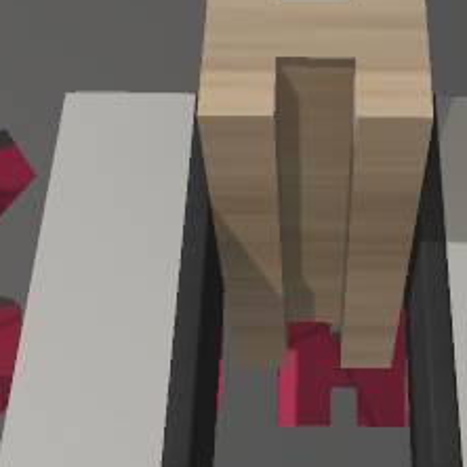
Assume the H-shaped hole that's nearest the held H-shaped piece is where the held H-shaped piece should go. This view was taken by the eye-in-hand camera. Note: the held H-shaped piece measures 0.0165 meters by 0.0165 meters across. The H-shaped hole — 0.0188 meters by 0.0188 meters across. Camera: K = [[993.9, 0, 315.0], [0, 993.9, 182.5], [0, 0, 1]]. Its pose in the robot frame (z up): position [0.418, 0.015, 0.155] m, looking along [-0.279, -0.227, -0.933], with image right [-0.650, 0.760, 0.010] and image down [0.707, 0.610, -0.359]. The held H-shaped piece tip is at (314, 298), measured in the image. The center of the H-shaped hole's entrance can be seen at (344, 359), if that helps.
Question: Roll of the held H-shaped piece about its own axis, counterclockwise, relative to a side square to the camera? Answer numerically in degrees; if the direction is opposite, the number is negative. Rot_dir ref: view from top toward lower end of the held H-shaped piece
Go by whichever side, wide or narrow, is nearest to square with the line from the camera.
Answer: 0
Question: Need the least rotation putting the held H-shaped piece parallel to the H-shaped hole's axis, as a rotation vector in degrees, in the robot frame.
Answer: [-8, 9, 0]
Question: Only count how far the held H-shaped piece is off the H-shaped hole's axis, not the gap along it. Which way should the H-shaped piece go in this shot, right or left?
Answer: It should go right.
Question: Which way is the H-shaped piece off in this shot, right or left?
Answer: It's off to the left.
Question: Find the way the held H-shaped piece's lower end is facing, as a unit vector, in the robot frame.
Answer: [0.16, 0.14, -0.98]
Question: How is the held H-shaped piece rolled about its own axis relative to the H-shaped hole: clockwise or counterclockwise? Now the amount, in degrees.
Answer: 0°
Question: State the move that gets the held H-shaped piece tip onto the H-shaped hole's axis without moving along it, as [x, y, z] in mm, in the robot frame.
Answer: [-2.7, 3.7, 0.0]
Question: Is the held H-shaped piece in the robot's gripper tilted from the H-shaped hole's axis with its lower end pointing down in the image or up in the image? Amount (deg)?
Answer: Down, 12°
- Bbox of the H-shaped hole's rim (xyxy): [277, 294, 411, 426]
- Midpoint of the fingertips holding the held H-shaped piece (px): (315, 141)
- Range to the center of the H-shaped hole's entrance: 14.4 cm
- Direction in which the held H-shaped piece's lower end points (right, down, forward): [0.00, 0.55, 0.84]
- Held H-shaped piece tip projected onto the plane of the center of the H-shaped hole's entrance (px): (312, 356)
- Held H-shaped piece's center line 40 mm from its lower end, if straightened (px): (318, 163)
